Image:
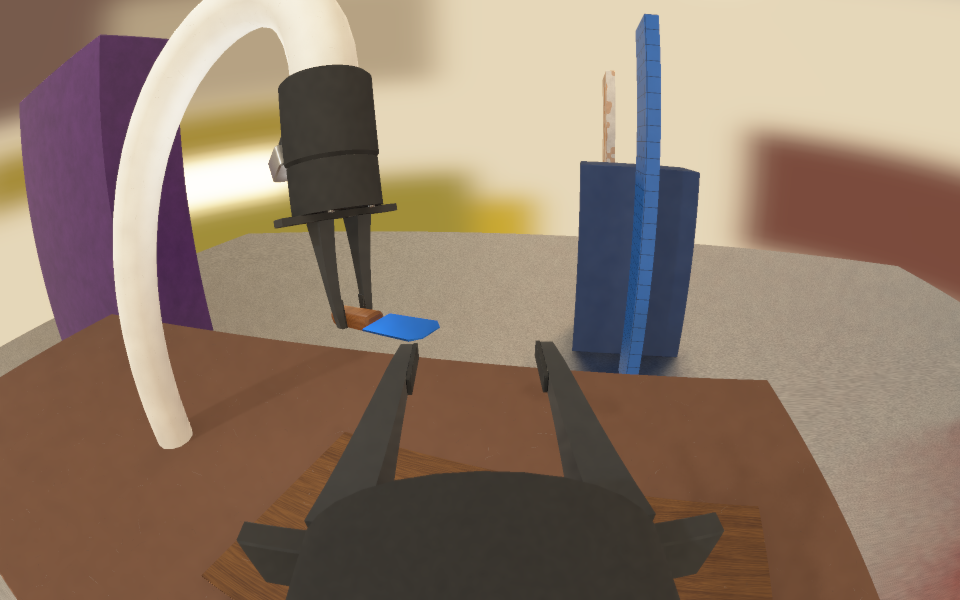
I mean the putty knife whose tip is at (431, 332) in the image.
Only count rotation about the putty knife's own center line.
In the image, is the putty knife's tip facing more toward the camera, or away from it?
Toward
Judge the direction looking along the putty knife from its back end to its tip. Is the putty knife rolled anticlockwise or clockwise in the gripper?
Clockwise
